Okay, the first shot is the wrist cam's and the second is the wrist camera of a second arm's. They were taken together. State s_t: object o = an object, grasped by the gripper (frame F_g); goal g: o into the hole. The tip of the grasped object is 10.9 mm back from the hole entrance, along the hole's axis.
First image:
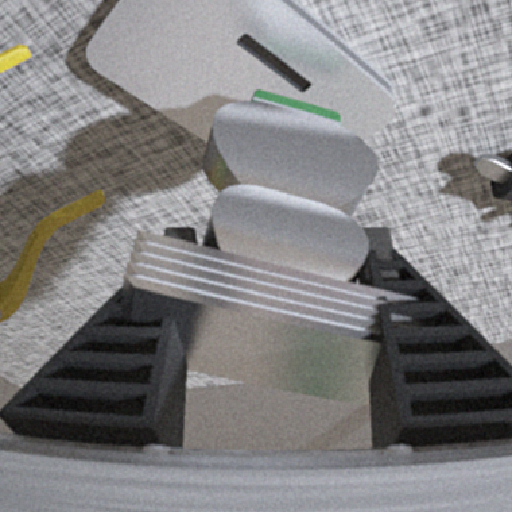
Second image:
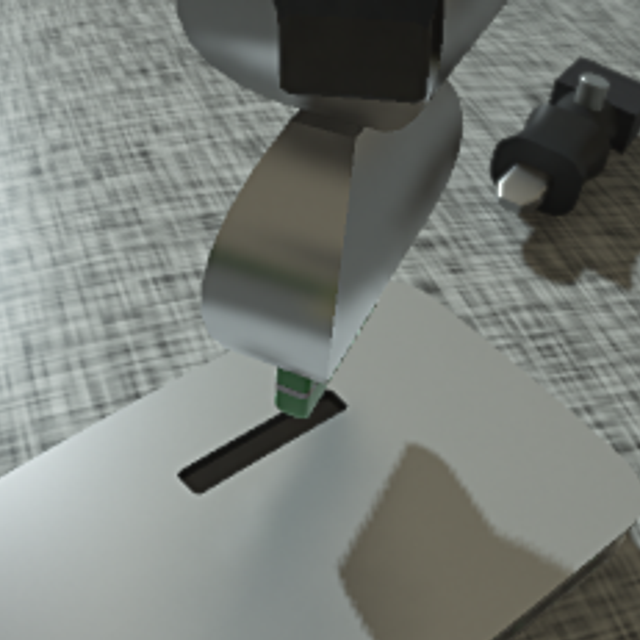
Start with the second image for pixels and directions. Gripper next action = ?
Turn the object 26° clockwise, as seen from its rear end. Shift the object 7 mm left and 7 mm to the near side. Then guide it straight in.
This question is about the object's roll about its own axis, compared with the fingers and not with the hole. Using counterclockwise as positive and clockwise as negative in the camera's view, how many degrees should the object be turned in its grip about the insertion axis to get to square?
+16°
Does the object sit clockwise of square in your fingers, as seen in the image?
Yes
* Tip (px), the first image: [296, 105]
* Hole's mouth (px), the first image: [274, 63]
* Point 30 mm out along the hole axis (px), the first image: [264, 131]
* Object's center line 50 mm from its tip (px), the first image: [279, 245]
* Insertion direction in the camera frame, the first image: [0.08, -0.78, 0.62]
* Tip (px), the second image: [329, 351]
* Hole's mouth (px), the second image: [265, 438]
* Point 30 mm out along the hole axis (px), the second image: [280, 263]
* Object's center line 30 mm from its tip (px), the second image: [353, 158]
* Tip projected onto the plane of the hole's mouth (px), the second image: [321, 408]
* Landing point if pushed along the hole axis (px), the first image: [298, 82]
